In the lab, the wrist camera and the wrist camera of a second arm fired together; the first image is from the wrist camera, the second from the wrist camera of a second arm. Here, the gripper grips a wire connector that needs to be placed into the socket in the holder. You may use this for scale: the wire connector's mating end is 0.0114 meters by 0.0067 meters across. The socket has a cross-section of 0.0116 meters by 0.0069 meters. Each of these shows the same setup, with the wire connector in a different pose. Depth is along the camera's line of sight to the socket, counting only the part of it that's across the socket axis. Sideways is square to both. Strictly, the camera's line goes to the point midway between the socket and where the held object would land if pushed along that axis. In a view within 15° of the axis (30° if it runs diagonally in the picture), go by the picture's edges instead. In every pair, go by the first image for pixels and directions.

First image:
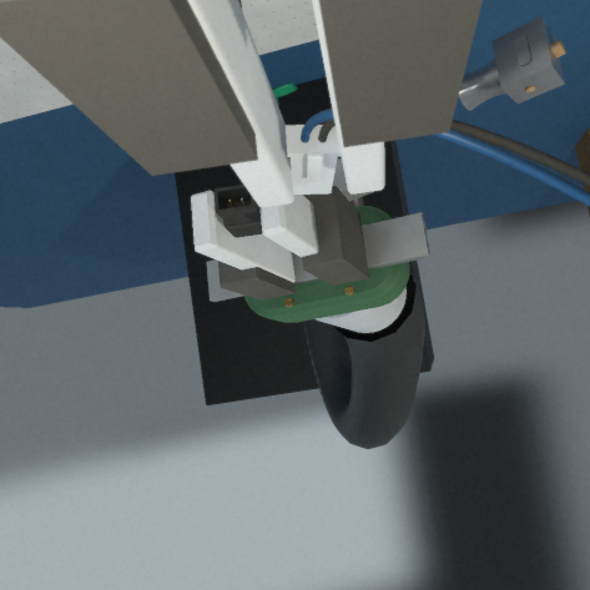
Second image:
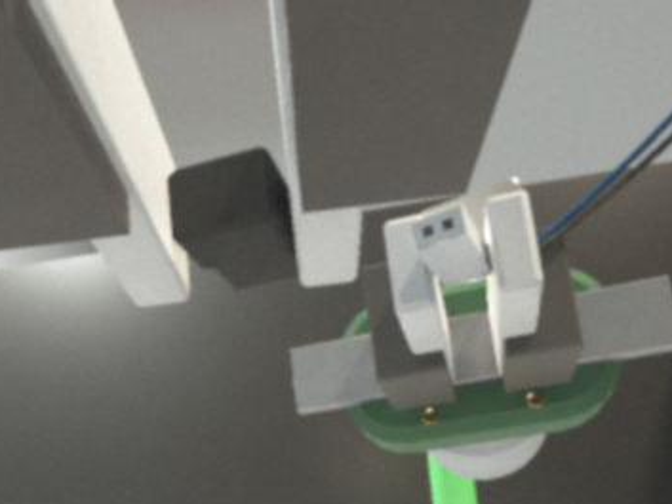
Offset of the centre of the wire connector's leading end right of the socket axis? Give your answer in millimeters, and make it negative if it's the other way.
+24
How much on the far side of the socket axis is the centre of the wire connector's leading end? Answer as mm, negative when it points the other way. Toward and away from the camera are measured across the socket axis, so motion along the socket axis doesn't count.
-22
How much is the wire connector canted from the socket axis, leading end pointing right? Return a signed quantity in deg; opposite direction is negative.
-8
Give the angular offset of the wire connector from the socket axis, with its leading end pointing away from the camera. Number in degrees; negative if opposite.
+7
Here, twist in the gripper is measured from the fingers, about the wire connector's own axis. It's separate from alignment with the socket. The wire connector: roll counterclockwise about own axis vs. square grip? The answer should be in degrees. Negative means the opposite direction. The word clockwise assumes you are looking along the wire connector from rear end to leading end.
-3
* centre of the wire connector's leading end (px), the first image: [310, 183]
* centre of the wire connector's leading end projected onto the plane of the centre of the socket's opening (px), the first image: [322, 215]

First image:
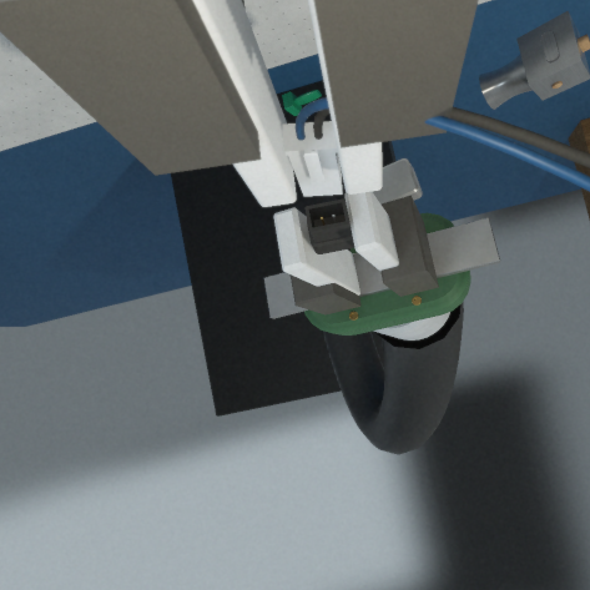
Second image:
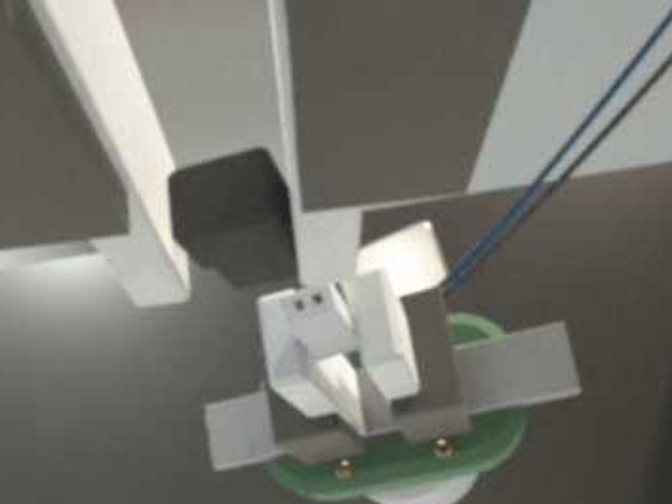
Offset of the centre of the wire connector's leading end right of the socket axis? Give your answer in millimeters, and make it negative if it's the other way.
+2
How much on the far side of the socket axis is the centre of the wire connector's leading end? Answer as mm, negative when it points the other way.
0
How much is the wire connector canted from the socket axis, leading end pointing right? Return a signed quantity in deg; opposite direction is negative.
-1
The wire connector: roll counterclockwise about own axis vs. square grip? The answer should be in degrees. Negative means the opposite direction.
-5
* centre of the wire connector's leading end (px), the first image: [322, 185]
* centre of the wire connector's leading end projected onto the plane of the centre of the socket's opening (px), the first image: [331, 213]

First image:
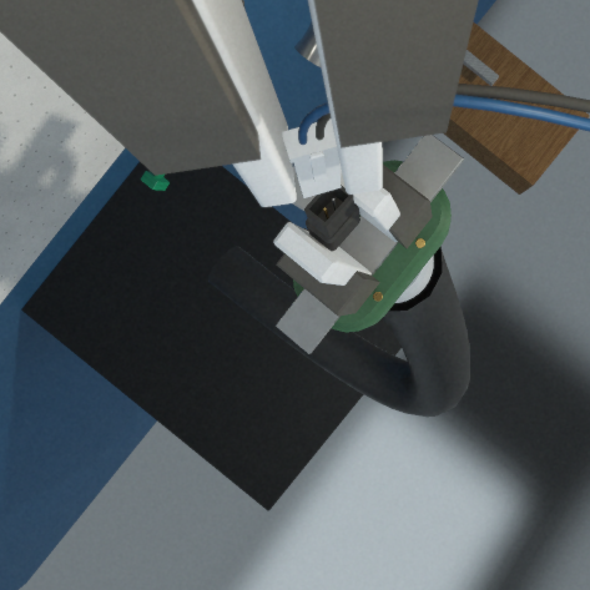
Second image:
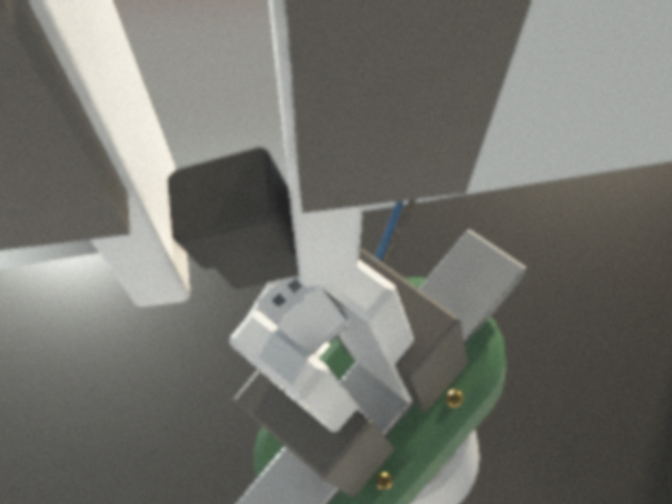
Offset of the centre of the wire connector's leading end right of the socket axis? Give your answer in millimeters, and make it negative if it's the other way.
-1
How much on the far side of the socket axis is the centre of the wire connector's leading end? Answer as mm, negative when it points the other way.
+2
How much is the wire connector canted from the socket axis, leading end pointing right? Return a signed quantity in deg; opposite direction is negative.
-2
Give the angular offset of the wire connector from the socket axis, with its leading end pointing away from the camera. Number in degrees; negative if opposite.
+3
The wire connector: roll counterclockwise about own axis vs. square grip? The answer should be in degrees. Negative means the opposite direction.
+10
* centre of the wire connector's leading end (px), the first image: [319, 183]
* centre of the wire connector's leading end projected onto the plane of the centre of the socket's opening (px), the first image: [323, 198]

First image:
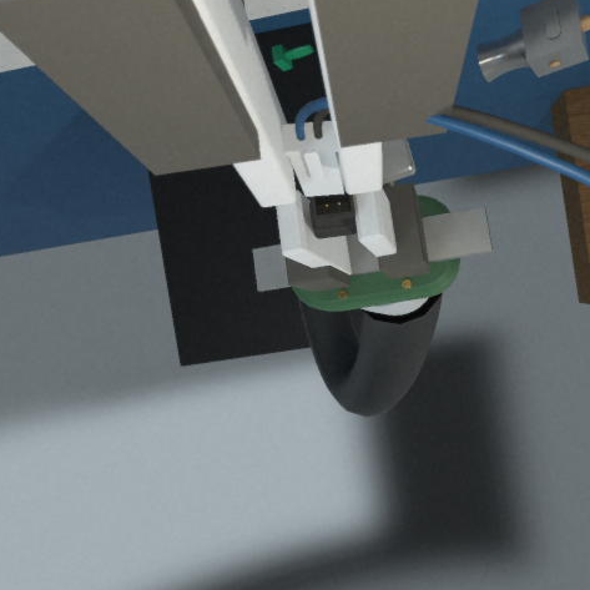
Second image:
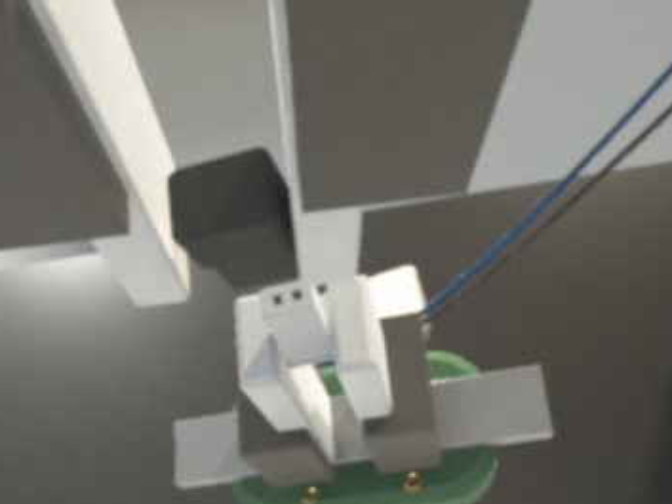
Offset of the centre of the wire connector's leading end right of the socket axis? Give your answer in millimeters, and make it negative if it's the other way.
-2
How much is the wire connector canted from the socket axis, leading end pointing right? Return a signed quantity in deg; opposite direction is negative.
+4
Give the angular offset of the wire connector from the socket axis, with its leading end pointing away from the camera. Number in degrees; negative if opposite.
-6
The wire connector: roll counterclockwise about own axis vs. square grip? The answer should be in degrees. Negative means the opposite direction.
-4
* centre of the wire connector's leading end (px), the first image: [324, 185]
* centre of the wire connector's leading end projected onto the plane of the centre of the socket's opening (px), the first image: [327, 203]
